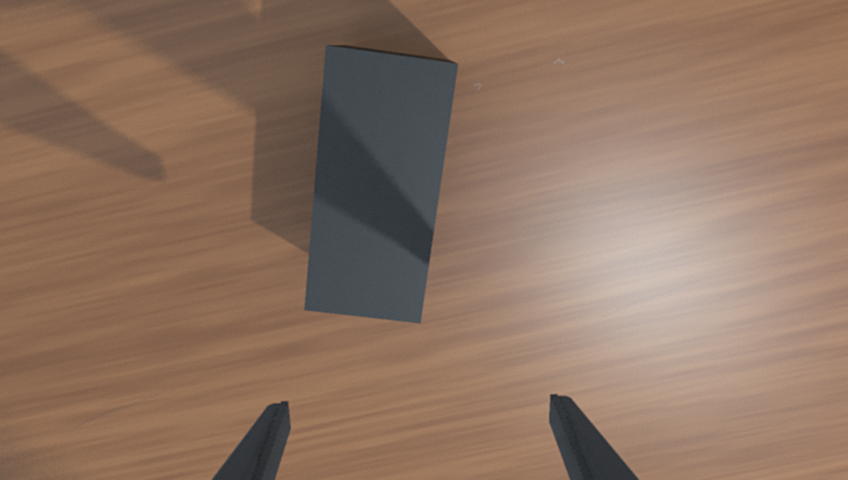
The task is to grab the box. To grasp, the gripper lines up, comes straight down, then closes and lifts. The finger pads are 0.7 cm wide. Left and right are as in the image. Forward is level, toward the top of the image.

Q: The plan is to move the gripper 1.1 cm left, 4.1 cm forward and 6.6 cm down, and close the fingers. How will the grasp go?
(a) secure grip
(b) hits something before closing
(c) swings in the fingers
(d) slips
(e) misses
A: a

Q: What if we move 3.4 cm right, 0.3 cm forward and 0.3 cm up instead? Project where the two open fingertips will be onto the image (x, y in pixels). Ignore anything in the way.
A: (454, 406) and (719, 399)

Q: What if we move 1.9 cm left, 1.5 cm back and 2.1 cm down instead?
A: (234, 417) and (451, 411)

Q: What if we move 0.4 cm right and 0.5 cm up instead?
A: (304, 427) and (573, 420)

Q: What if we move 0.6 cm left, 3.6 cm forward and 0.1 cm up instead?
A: (246, 253) and (532, 247)

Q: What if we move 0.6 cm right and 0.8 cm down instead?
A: (326, 392) and (570, 385)

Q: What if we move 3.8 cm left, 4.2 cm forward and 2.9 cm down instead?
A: (138, 185) and (372, 180)
